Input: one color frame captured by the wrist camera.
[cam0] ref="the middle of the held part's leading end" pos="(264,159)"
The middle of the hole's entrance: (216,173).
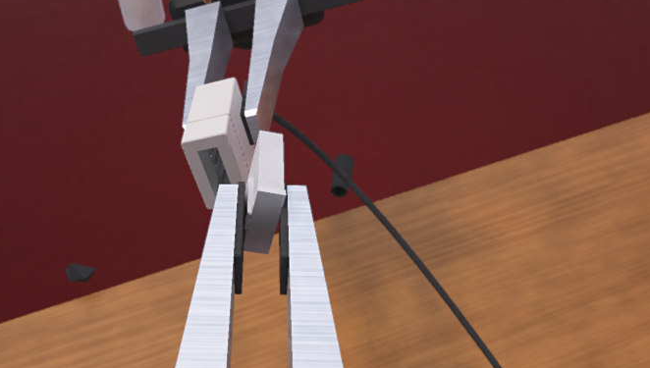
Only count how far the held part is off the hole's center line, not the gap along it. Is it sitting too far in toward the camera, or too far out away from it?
Too far in toward the camera
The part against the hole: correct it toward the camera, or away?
away
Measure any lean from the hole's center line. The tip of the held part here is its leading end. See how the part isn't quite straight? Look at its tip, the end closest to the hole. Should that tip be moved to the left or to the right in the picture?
Right
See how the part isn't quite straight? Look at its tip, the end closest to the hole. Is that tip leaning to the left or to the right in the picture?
Left
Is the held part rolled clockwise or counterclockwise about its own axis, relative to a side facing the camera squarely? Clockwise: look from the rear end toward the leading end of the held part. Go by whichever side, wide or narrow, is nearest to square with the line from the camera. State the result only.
clockwise
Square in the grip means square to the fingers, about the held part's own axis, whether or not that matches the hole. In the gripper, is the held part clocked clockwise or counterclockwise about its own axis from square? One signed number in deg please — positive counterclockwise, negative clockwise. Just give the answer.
-11
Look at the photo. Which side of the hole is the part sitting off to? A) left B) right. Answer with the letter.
B
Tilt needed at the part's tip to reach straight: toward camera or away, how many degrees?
Away, 3°
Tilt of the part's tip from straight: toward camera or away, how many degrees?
Toward, 3°
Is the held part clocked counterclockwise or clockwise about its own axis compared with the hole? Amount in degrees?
27 degrees clockwise
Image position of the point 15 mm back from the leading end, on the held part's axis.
(263,191)
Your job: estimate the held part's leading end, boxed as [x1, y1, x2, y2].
[246, 129, 282, 187]
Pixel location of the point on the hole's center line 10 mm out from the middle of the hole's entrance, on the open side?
(213,190)
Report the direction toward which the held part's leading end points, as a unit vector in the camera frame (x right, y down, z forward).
[0.02, -0.68, 0.74]
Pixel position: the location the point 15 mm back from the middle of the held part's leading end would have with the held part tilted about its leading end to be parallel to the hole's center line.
(261,189)
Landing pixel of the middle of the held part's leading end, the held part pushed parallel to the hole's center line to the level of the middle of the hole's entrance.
(267,120)
